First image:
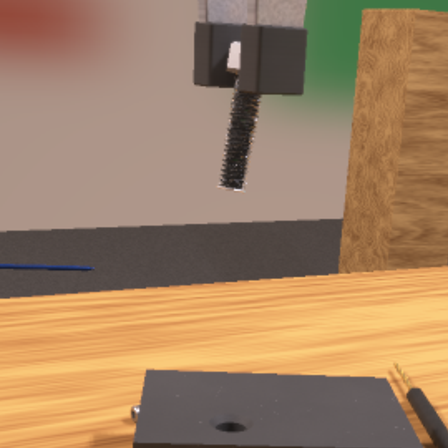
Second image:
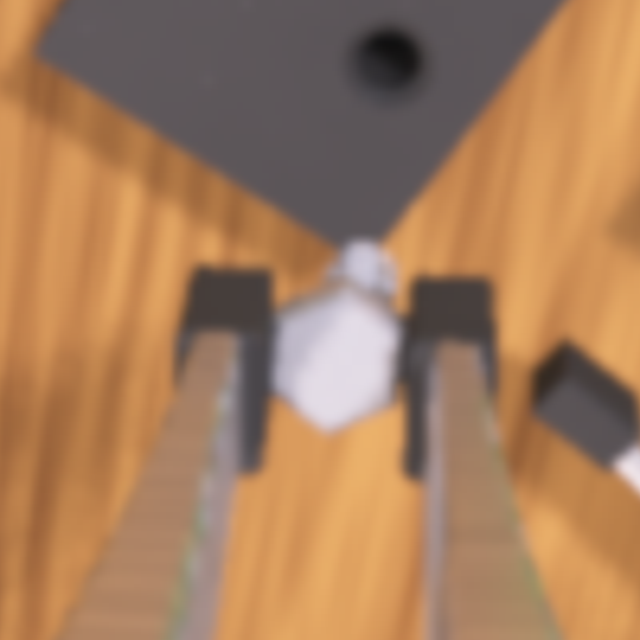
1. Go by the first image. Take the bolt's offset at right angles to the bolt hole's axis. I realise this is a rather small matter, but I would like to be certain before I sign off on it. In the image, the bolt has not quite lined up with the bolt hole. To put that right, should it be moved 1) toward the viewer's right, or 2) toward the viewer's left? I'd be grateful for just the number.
1

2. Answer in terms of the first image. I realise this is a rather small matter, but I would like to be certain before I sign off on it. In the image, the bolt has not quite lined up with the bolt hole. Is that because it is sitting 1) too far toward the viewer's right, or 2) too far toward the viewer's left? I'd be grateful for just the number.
2

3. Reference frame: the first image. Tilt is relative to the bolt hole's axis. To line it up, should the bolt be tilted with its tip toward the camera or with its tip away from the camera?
Tilt it 9° with its tip away from the camera.

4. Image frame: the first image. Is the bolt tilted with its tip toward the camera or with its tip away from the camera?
It's tilted 9° with its tip toward the camera.

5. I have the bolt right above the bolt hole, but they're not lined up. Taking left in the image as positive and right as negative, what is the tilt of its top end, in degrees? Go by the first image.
-7°

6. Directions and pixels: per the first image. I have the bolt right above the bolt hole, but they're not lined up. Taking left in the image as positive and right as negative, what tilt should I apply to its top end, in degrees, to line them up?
7°

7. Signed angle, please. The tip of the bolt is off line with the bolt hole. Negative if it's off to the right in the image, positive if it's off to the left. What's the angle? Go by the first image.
7°
